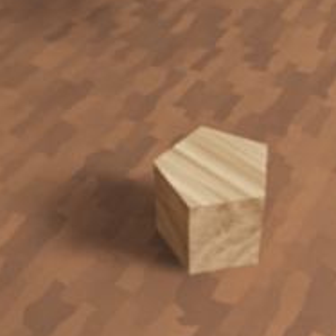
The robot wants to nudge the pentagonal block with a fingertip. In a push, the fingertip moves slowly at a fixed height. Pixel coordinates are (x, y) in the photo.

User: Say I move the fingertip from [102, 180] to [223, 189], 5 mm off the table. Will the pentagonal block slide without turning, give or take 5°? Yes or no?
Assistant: No
